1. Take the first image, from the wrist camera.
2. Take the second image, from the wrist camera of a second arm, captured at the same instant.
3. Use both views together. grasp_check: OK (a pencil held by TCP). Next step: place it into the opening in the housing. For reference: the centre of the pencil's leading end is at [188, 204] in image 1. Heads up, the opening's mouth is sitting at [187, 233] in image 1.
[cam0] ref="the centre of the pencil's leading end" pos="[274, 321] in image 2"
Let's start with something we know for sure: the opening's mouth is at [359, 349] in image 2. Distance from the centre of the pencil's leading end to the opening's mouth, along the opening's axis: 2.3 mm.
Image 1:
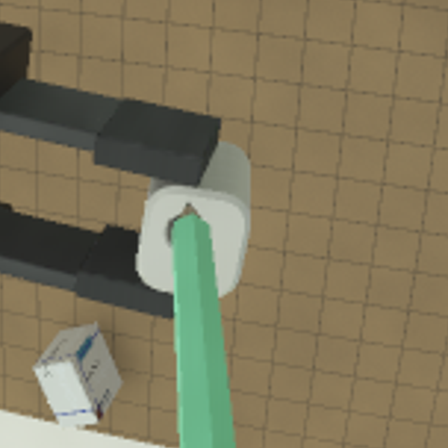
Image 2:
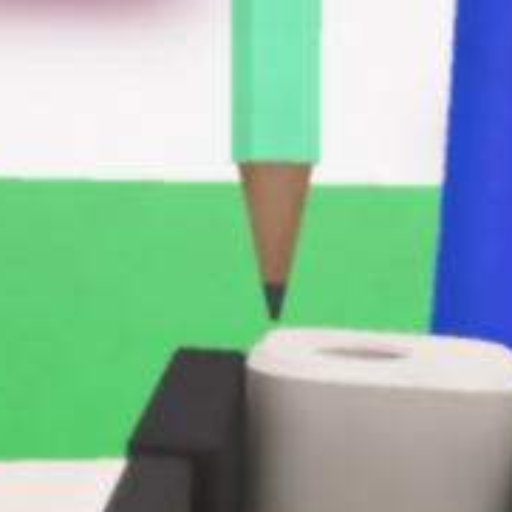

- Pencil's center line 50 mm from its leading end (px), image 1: [197, 317]
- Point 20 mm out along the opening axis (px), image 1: [182, 278]
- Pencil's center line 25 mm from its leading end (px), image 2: [276, 46]
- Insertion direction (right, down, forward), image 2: [-0.06, 0.98, 0.17]
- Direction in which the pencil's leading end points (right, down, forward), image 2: [-0.01, 0.99, 0.11]
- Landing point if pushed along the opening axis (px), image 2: [273, 345]
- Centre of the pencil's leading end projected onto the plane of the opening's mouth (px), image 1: [188, 199]

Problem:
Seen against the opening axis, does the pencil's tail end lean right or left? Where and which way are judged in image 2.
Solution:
Left

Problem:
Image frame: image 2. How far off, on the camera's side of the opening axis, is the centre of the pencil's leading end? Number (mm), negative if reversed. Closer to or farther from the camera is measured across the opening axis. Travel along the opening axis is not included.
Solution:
0.7
